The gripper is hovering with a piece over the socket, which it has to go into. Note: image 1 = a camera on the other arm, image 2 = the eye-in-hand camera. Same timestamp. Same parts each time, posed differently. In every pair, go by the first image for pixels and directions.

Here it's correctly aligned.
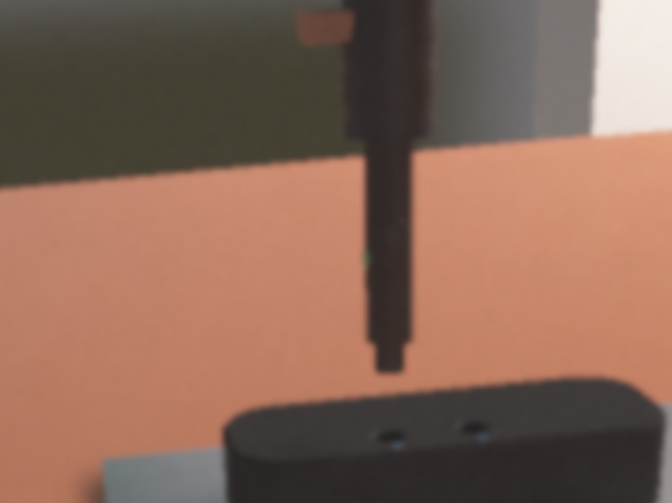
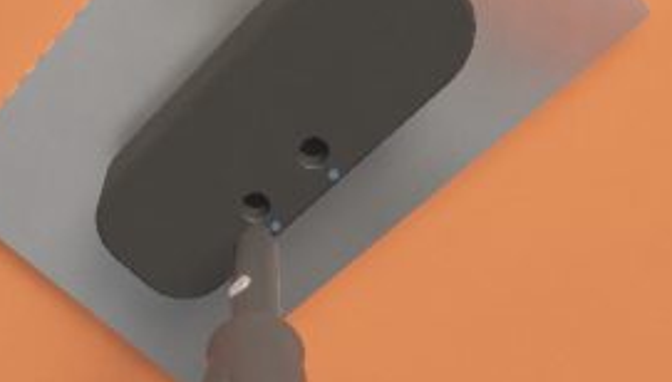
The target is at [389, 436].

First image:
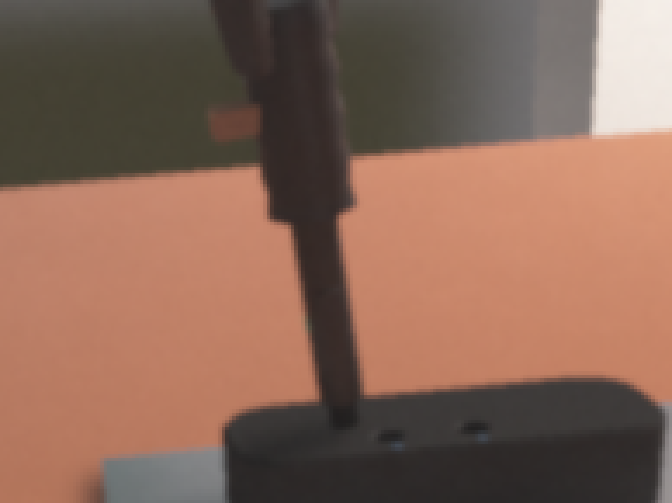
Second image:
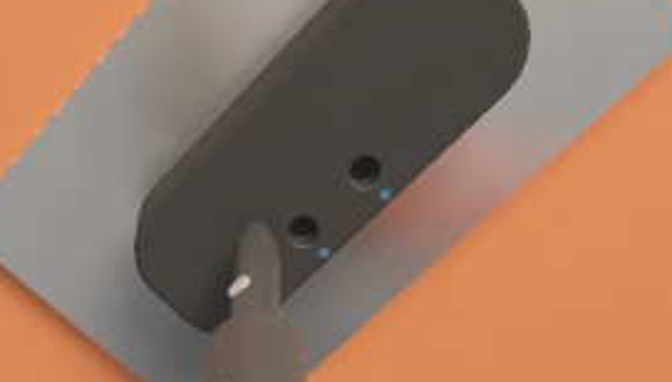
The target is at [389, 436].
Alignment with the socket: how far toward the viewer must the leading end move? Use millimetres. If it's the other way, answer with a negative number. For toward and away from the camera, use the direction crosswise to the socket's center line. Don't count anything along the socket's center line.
+5
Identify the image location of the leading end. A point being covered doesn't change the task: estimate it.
[345, 423]
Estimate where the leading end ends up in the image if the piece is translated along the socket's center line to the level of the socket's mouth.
[345, 427]

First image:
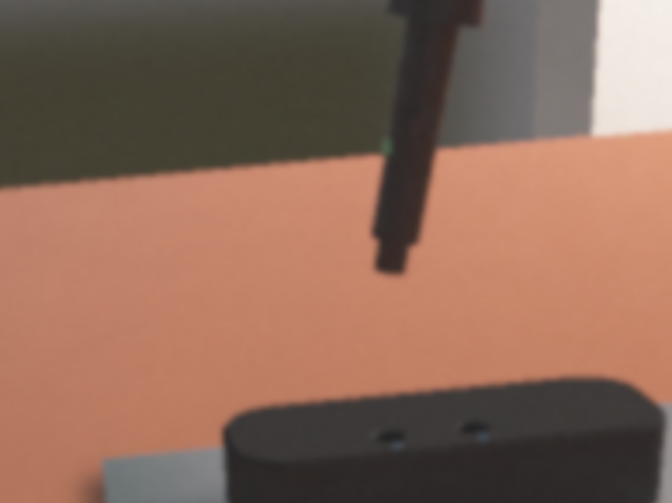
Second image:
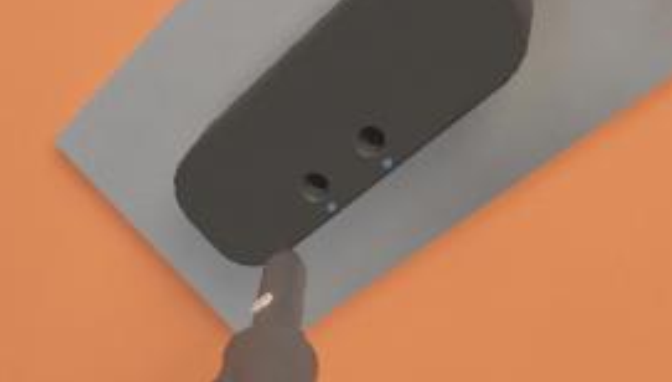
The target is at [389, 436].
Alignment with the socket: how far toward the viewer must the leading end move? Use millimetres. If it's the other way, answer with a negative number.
-2
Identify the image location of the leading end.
[389, 271]
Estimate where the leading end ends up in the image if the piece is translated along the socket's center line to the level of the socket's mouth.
[389, 440]

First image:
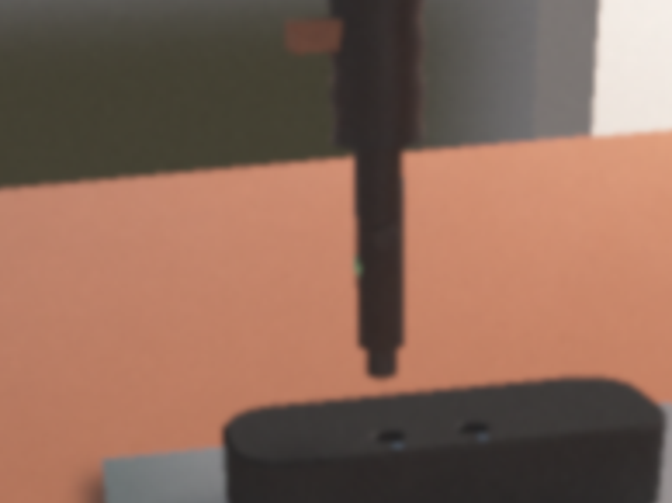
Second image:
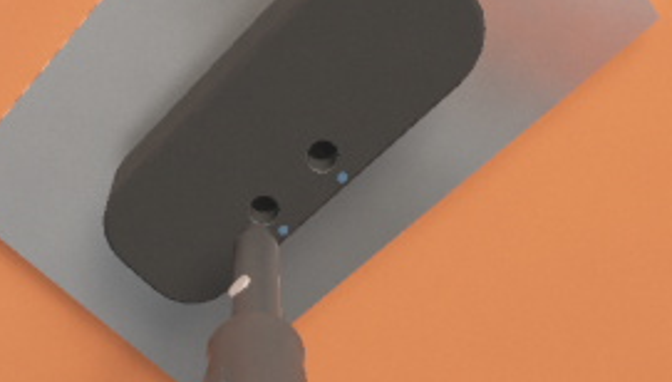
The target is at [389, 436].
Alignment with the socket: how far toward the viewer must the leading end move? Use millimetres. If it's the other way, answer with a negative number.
+1
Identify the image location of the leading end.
[381, 374]
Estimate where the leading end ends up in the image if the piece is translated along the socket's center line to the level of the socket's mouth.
[382, 434]

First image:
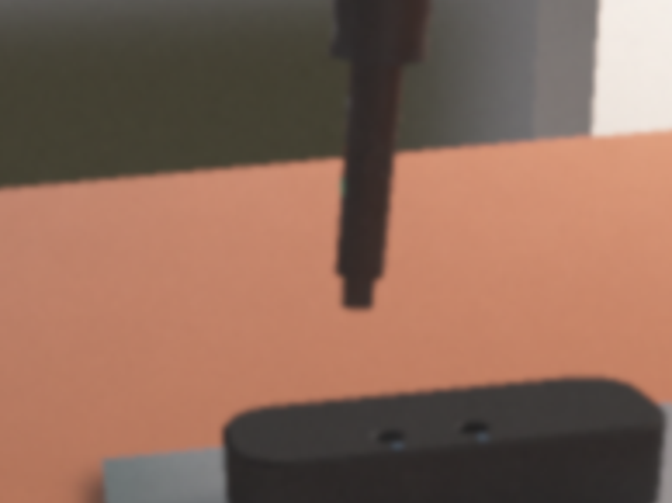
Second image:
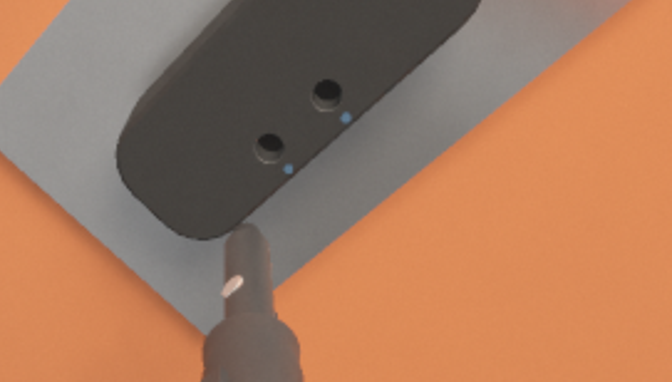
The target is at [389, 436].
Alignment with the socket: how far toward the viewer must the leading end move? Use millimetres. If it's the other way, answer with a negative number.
-5
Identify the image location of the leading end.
[356, 305]
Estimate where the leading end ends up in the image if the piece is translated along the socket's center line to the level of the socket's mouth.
[358, 445]
